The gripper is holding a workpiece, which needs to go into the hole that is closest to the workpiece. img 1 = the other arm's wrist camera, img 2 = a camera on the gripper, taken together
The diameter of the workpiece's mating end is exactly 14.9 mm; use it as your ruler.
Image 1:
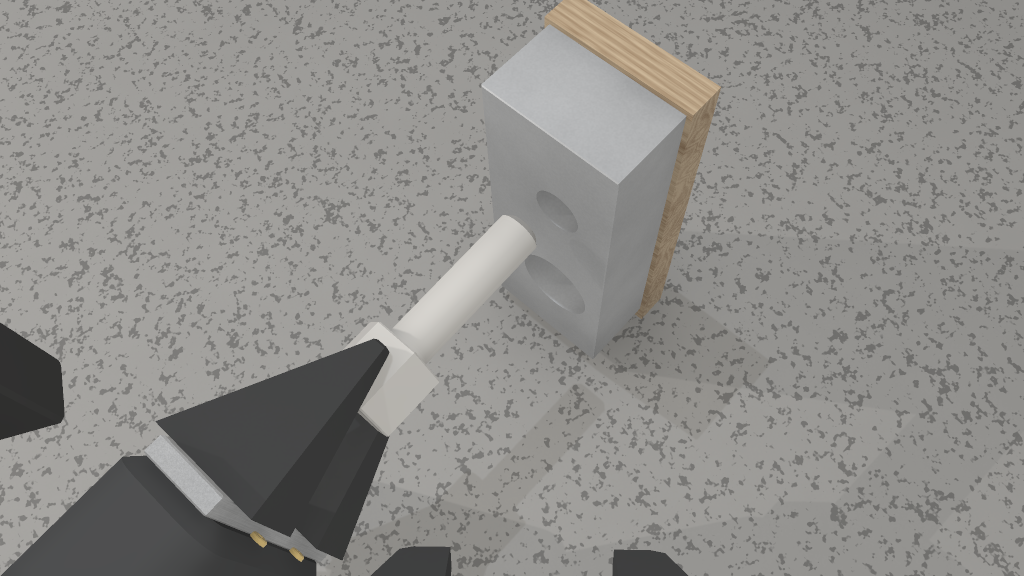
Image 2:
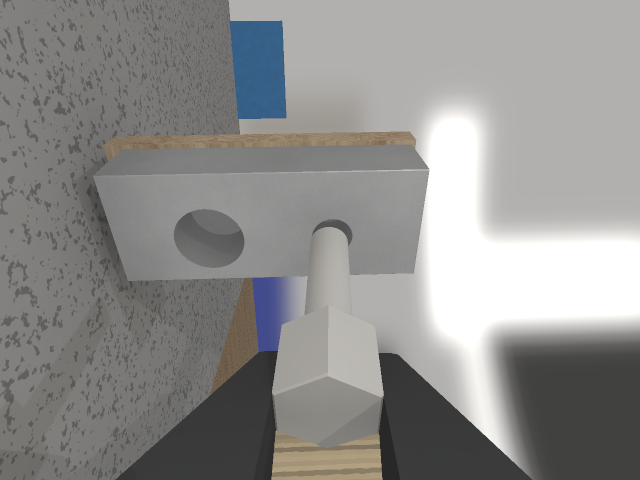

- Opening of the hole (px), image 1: [556, 211]
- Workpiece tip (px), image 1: [522, 227]
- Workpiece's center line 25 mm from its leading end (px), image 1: [469, 283]
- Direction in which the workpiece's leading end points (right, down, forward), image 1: [0.66, -0.71, 0.25]
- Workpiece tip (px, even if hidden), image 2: [329, 240]
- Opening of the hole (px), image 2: [332, 236]
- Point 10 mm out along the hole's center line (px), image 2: [333, 249]
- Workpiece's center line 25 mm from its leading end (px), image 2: [328, 279]
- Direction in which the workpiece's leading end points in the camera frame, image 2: [0.03, -0.54, 0.84]
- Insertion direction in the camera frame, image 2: [-0.04, -0.53, 0.85]
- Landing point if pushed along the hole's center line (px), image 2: [327, 226]
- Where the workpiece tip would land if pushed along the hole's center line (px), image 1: [544, 206]
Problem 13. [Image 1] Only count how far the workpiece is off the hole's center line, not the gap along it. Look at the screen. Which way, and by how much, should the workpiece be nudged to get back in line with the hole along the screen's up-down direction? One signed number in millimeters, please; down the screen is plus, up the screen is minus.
+4.0 mm
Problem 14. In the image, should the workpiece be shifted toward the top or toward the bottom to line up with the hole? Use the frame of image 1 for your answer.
Toward the bottom
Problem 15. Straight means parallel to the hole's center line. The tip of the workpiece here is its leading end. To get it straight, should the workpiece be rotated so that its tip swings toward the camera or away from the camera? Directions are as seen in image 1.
Away from the camera
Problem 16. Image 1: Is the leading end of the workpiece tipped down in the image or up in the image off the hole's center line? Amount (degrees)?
2° up
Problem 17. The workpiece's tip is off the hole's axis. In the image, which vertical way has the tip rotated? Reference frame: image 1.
Up
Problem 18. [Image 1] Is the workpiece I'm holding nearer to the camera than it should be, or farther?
It's farther than it should be.
